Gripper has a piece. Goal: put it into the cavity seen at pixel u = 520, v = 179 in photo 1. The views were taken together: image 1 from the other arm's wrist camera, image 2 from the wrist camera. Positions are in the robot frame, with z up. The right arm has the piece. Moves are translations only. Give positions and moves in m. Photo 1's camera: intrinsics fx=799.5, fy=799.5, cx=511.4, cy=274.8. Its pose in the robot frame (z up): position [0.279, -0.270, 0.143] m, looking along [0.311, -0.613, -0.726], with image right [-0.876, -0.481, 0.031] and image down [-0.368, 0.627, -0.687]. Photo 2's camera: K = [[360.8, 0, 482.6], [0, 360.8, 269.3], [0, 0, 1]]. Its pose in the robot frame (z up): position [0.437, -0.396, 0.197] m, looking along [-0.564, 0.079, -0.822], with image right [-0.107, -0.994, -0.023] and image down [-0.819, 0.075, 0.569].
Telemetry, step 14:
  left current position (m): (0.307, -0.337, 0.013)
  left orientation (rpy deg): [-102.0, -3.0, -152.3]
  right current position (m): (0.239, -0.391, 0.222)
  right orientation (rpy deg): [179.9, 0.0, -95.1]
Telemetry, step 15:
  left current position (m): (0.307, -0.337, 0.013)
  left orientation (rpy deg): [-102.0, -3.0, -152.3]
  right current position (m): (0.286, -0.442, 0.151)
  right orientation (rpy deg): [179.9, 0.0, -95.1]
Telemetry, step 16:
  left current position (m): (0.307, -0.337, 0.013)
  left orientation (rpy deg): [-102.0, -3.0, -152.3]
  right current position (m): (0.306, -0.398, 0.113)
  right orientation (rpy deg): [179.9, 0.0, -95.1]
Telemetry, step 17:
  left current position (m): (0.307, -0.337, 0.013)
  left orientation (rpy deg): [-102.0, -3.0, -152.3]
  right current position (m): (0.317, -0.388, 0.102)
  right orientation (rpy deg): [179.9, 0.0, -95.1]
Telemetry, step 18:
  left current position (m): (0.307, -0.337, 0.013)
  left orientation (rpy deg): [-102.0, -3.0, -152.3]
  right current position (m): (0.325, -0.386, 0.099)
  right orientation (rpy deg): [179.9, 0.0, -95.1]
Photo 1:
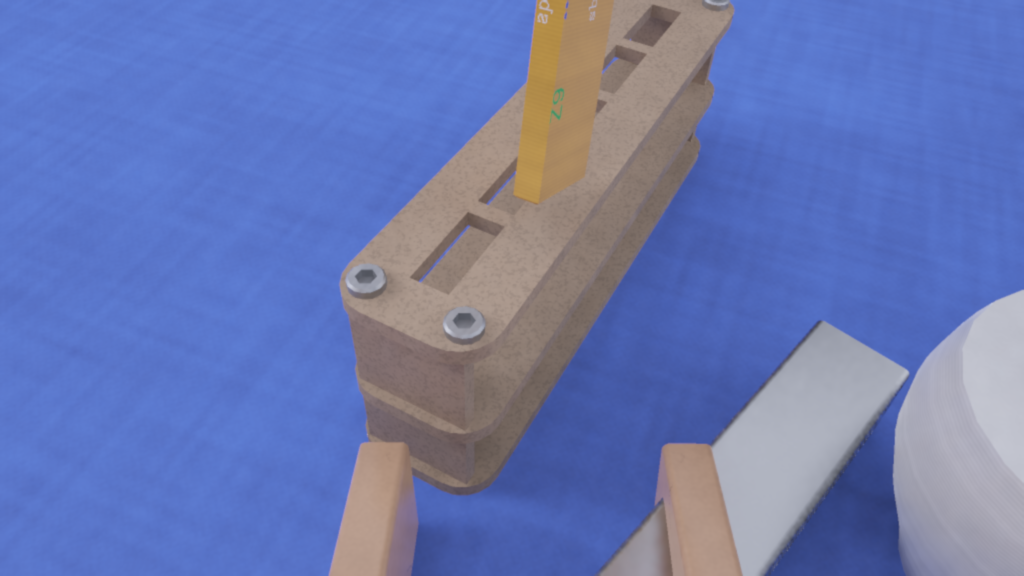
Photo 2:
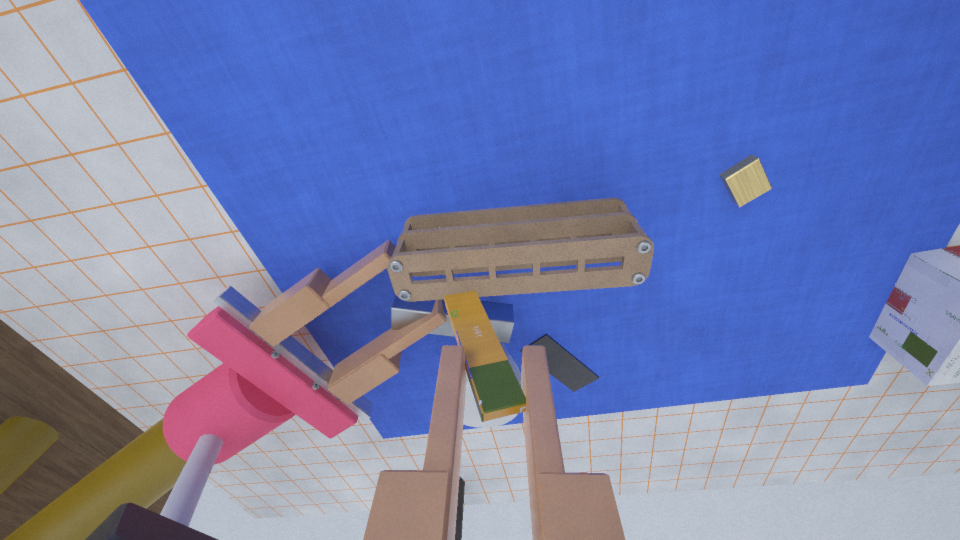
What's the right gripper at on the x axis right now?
0.325 m
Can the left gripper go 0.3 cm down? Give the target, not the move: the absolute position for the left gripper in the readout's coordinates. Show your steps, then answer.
Now at (0.307, -0.337, 0.013)
Move by (0.000, 0.000, -0.003)
x: 0.307 + 0.000 = 0.307
y: -0.337 + 0.000 = -0.337
z: 0.013 - 0.003 = 0.010
=> (0.307, -0.337, 0.010)
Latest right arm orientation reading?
[179.9, 0.0, -95.1]
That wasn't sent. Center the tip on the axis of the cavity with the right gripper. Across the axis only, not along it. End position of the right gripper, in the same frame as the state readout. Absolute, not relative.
(0.334, -0.392, 0.099)
